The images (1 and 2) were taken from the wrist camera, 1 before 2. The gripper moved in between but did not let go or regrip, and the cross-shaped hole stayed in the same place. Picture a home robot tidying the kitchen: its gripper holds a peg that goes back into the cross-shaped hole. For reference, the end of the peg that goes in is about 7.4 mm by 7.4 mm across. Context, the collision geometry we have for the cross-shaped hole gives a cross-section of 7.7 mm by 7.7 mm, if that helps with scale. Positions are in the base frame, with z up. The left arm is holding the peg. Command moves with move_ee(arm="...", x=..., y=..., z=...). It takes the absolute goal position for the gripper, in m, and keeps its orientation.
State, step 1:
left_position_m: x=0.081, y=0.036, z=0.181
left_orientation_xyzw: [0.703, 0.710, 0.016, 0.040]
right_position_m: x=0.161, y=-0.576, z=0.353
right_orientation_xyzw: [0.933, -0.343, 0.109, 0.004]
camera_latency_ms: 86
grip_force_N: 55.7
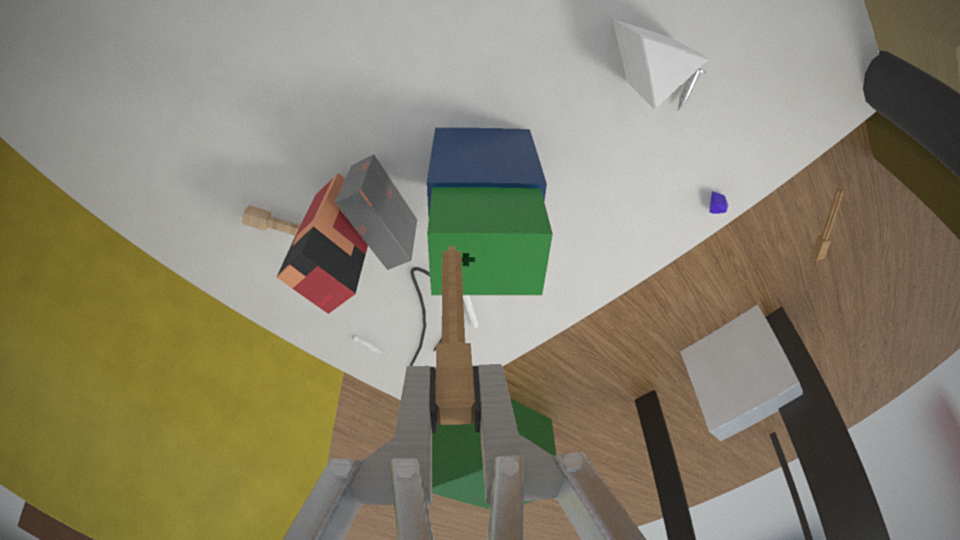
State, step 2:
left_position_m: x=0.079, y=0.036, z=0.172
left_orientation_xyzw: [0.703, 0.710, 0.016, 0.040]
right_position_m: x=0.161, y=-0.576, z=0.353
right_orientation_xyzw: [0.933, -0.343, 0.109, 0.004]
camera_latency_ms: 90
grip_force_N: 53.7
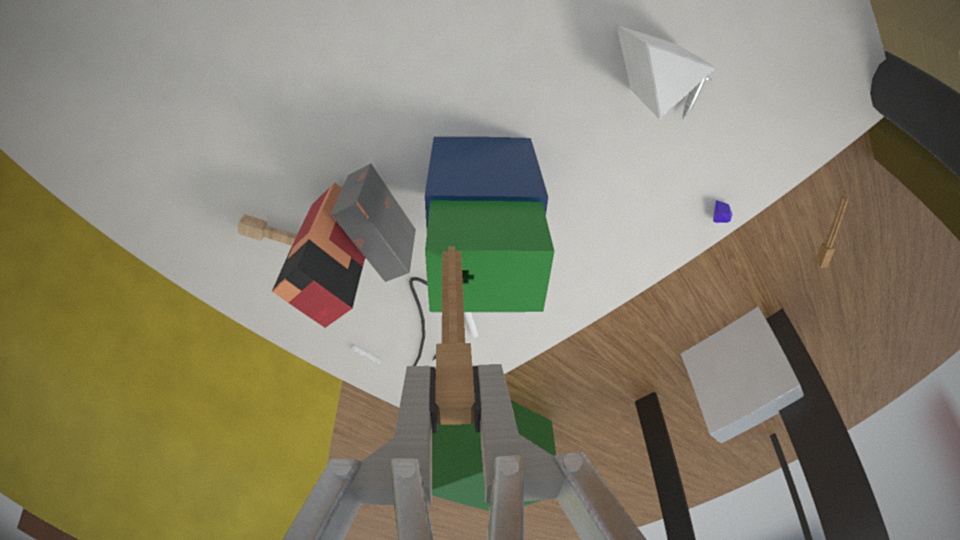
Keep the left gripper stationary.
move_ee(arm="left", x=0.079, y=0.036, z=0.172)

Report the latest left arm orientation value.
[0.703, 0.710, 0.016, 0.040]
